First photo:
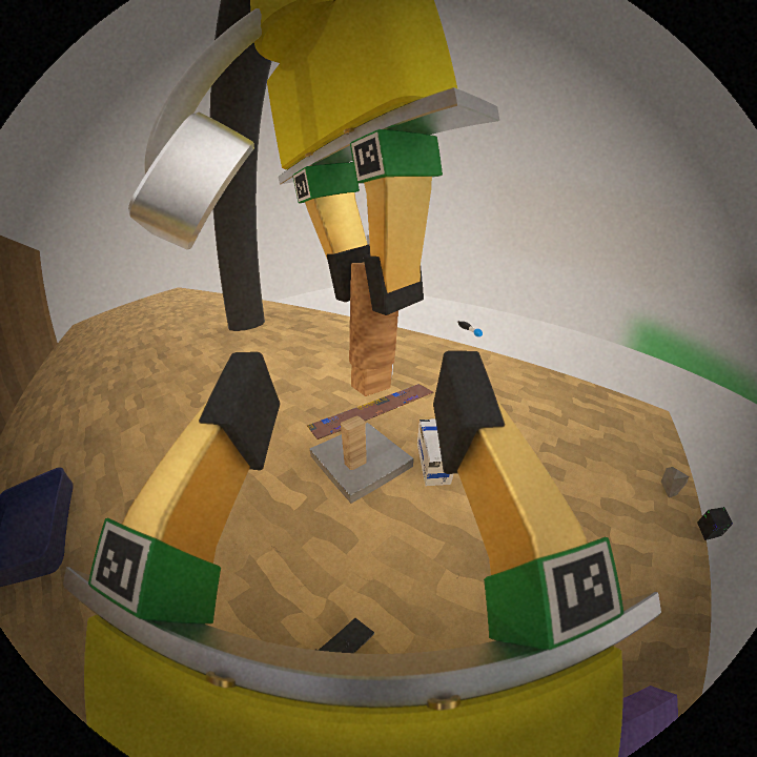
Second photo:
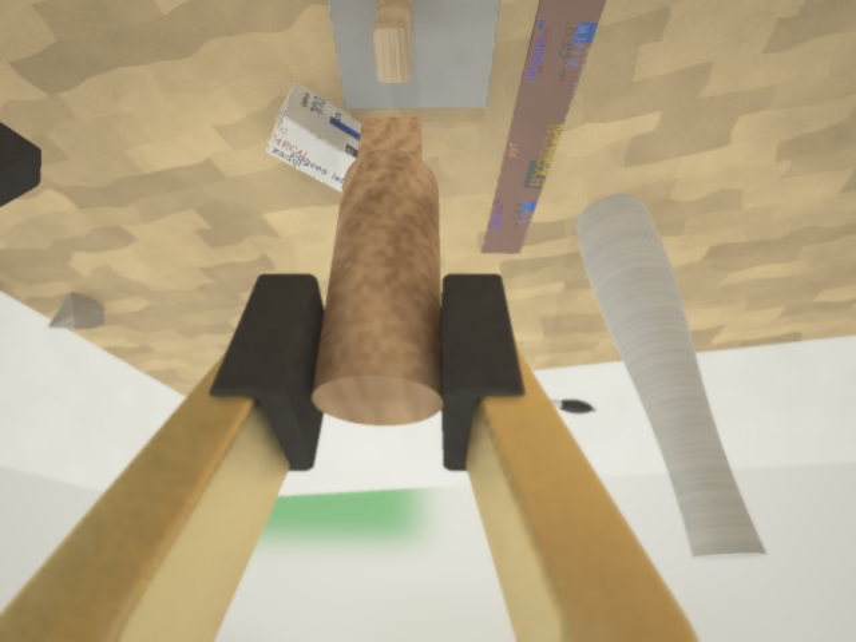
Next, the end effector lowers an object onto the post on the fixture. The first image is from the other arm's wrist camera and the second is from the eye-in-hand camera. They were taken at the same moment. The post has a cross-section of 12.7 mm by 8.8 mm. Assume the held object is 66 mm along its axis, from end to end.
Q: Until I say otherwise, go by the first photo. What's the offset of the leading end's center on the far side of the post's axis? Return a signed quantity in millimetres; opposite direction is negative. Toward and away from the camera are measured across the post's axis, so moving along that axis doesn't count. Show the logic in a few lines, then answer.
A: The first photo: leading end at [370, 387], post at [352, 422]
The second photo: leading end at [393, 148], post at [392, 56]
Let g be the gap along the axis, d the offset away from the first photo's camera, and s the offset to the right in the first photo
s ≈ 10.8 mm
In the first photo it looks 19.0 mm out along the axis: 0.8 g + 0.6 d - 0.03 s = 19.0
In the second photo it looks 2.0 mm across the axis (right is positive): 0.9 d - 0.43 s = 2.0
Solving: g = 18.6 mm, d = 7.4 mm
So: 7.4
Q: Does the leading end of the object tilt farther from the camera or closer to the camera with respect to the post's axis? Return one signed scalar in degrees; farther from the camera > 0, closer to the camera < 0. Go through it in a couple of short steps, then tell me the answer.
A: Leading end at [370, 387]
30 mm back along its center line: [373, 335]
If it were straight, that would be at [370, 335]
The difference has a component of 0.5 px farther from the camera
At about 0.65 px/mm, that's 0.5 / 0.65 = 0.8 mm
Its back end leans asin(0.8 / 30) = 2° that way, so its leading end points closer to the camera
So: -2
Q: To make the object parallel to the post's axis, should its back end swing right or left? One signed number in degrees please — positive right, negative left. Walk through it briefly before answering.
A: Leading end at [370, 387]
30 mm back along its center line: [373, 335]
If it were straight, that would be at [370, 335]
The difference has a component of 3.1 px right
At about 1.97 px/mm, that's 3.1 / 1.97 = 1.6 mm
Its back end leans asin(1.6 / 30) = 3° that way, so its leading end points left
So: -3
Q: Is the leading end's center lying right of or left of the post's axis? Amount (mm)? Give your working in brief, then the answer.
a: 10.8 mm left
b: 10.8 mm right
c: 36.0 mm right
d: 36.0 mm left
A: Leading end at [370, 387], post at [352, 422]
Gap along the axis ≈ 18.4 mm
Pushed straight on, it lands at [371, 414]
Its miss has a component of 18.8 px right
Scale that way ≈ 1.74 px/mm
Offset = 18.8 / 1.74 = 10.8 mm
So: b
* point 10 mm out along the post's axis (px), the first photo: [351, 408]
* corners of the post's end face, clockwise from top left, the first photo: [339, 423], [357, 415], [366, 422], [347, 430]
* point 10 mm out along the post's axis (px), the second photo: [391, 77]
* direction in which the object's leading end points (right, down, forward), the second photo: [0.01, -0.86, 0.51]
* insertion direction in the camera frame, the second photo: [0.00, -0.83, 0.56]
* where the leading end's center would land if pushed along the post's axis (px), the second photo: [396, 108]
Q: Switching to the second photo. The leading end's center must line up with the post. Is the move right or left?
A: left
